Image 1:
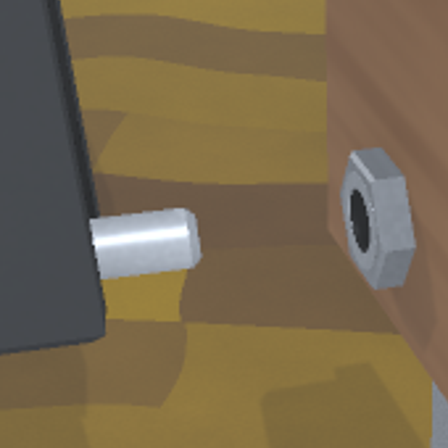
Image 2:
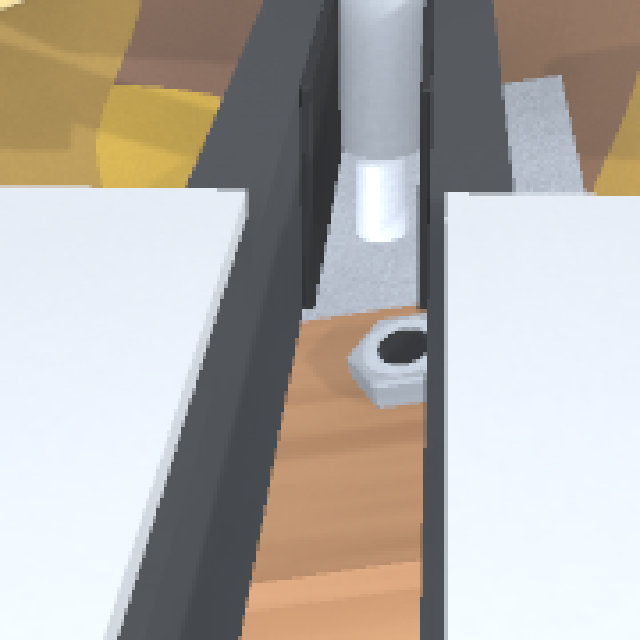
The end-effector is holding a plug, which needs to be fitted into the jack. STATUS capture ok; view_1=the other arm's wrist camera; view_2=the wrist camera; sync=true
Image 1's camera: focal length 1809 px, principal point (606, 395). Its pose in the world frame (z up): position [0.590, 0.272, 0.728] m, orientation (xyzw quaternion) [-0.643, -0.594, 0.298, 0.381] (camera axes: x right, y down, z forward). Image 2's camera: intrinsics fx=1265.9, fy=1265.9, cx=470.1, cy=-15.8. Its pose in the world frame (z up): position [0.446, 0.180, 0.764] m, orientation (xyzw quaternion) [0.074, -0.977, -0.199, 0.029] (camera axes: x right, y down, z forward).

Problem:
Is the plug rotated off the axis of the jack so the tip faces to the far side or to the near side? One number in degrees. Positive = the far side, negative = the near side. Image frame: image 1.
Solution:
-12
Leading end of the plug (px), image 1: (198, 236)
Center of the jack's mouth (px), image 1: (360, 220)
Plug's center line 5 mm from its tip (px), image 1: (142, 243)
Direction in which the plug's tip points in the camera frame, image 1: [0.97, -0.14, 0.20]
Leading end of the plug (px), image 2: (381, 235)
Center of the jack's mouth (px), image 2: (404, 346)
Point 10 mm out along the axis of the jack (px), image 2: (388, 273)
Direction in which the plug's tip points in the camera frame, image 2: [-0.03, 0.95, 0.31]
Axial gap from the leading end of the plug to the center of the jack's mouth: 15.3 mm
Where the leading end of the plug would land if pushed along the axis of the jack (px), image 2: (407, 349)
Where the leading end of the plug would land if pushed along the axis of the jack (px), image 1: (359, 214)

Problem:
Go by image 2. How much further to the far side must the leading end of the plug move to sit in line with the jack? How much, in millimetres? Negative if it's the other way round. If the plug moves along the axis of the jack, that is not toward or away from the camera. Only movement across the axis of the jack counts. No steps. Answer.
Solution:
0.6

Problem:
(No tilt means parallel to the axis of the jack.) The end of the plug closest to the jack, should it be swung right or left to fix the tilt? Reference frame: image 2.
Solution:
It should be swung right.

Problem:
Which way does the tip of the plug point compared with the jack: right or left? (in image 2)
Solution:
Left
